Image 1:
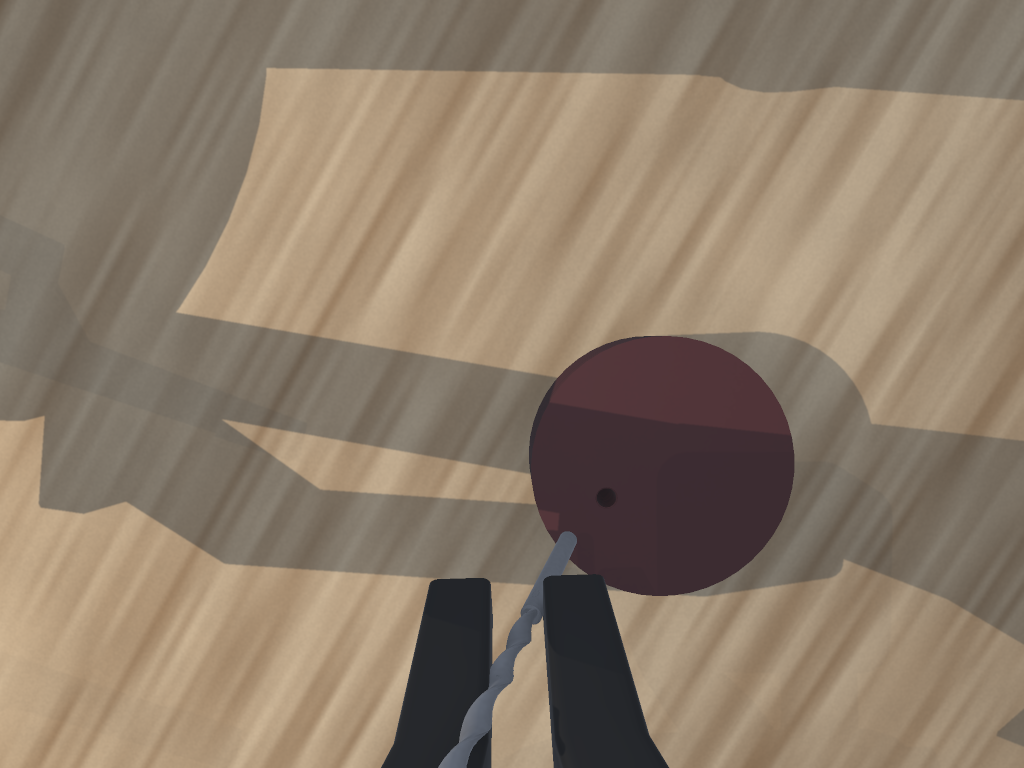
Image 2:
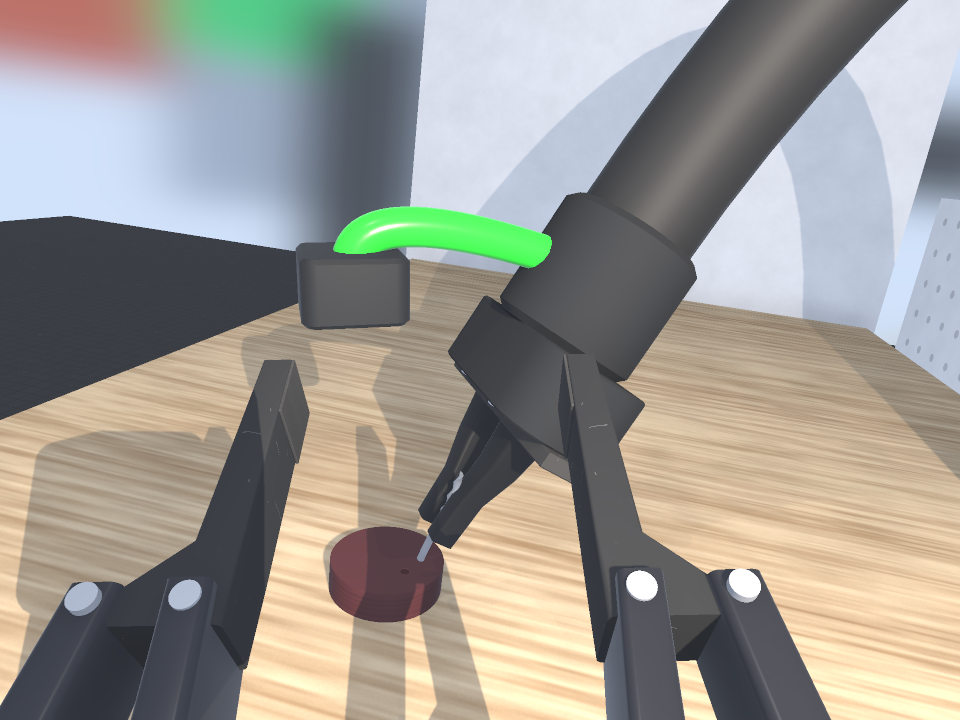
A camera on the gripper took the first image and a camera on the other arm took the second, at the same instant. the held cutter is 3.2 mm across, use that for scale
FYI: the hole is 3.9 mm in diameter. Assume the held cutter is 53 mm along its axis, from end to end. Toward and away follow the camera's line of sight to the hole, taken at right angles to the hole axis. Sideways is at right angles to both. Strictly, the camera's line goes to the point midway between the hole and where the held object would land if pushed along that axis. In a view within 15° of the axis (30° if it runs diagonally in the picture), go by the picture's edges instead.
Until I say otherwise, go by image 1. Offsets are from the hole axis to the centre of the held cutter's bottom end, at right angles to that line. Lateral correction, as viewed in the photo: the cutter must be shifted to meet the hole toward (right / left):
Right
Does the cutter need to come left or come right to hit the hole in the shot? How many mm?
Right, 10 mm
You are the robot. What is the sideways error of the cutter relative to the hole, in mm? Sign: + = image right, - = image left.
-10 mm
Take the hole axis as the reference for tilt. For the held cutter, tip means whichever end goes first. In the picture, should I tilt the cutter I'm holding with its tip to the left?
Yes
